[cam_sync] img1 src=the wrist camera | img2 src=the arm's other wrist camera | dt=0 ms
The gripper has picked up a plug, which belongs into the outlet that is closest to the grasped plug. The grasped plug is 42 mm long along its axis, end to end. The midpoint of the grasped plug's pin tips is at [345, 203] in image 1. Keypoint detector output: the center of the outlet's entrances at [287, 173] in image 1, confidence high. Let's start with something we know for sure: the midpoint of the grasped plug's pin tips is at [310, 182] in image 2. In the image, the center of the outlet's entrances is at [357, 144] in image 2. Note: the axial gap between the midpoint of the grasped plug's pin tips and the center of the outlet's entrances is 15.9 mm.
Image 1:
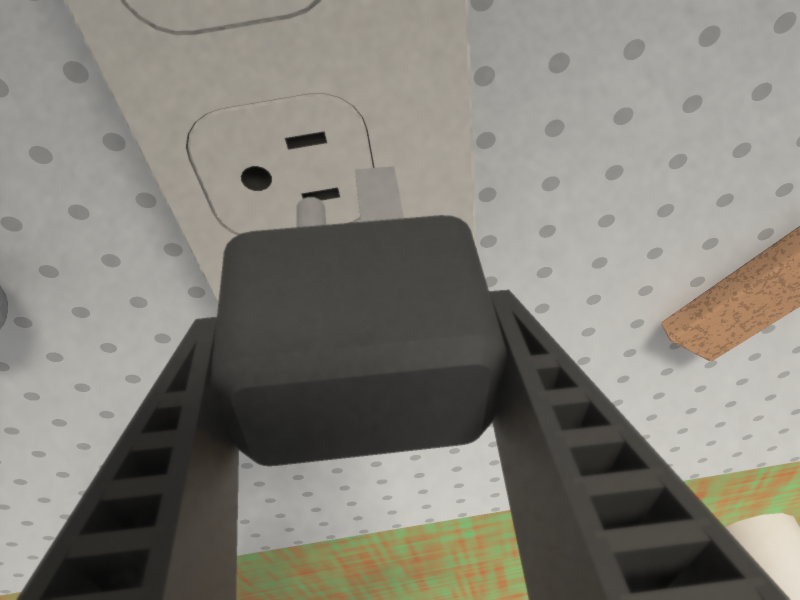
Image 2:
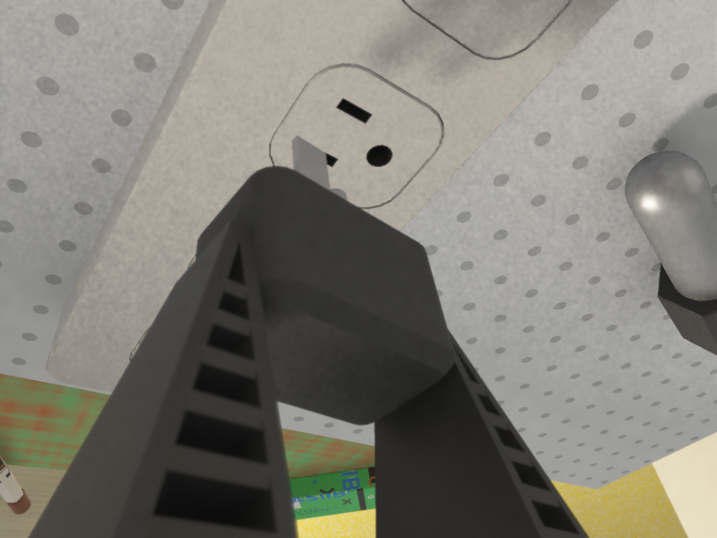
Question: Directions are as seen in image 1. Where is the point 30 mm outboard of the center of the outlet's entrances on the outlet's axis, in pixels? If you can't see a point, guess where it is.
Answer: [286, 287]
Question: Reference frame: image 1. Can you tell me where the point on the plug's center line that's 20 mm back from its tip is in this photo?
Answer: [353, 289]
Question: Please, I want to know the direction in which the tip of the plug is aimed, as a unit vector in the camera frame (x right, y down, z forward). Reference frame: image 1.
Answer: [-0.12, -0.73, 0.67]
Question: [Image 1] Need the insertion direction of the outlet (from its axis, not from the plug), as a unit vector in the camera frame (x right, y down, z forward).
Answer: [-0.12, -0.73, 0.67]
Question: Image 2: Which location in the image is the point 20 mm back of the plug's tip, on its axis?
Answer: [317, 259]
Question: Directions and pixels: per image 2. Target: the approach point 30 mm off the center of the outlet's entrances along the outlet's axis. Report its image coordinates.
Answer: [377, 243]
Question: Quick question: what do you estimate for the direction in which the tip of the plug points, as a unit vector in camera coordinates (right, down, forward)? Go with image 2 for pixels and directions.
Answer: [-0.12, -0.73, 0.67]
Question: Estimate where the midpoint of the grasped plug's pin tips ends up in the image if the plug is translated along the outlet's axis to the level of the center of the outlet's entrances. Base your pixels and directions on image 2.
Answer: [305, 133]
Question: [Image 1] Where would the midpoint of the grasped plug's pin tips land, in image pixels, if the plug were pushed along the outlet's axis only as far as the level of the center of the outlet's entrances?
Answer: [340, 149]
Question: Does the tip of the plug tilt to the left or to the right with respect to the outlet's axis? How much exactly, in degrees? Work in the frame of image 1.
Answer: 0°
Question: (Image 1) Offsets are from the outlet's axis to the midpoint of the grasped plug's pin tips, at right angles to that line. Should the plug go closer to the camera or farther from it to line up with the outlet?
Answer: Farther
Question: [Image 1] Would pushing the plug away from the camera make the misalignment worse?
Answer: No
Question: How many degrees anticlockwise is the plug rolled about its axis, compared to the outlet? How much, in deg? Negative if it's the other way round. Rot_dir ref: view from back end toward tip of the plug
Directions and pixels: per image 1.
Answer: -6
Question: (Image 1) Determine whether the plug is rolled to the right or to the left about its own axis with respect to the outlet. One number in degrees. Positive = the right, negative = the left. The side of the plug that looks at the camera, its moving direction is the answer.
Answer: 6
